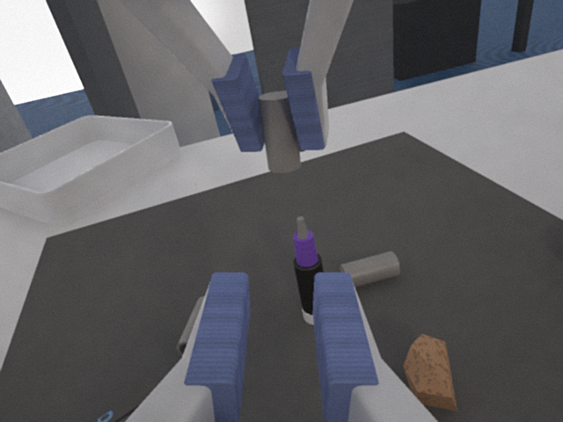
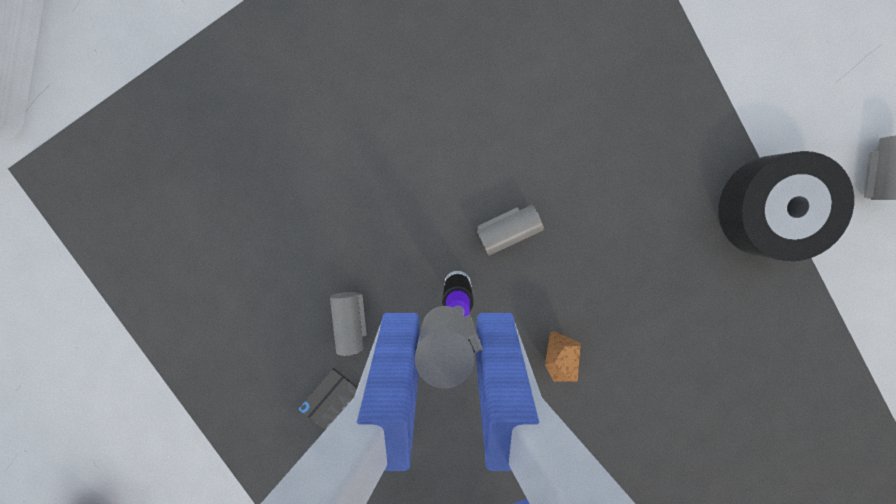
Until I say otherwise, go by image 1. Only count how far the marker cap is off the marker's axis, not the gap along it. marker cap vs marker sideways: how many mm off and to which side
3.0 mm, left

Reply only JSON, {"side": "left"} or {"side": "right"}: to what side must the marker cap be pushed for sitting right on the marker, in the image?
{"side": "right"}

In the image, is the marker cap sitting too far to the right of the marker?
No

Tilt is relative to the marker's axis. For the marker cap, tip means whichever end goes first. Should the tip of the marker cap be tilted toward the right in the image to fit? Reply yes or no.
yes

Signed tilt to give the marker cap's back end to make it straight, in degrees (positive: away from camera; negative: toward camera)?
-4°

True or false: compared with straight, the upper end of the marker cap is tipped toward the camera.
False

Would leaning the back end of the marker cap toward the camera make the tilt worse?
No

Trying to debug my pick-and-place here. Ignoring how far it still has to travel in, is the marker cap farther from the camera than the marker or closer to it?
Farther
